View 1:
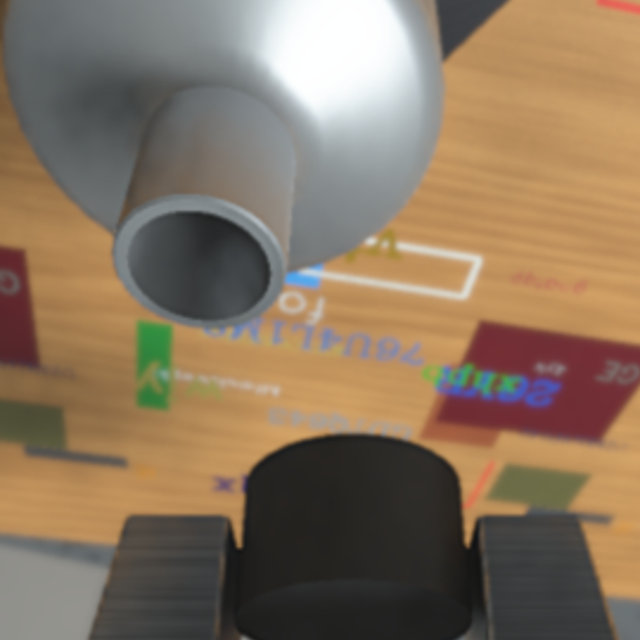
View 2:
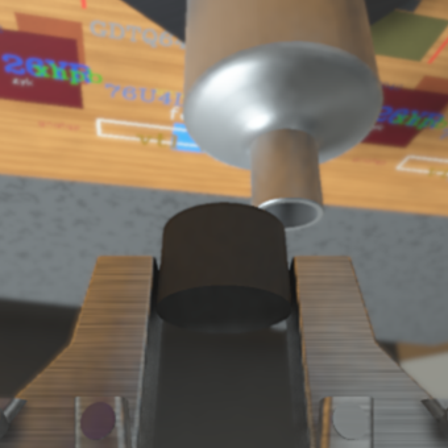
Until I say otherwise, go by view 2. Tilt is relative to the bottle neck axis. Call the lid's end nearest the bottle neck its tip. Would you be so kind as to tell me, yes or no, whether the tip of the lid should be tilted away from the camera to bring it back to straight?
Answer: No
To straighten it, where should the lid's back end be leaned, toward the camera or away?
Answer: It should be leaned away from the camera.
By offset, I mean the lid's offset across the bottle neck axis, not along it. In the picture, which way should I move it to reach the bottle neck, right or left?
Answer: right
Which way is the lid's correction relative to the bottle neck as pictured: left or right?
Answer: Right
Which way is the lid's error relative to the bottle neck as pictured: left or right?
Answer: Left
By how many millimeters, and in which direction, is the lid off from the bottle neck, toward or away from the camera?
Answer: 20.0 mm toward the camera
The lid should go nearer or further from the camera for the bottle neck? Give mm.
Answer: Further, 20.0 mm.
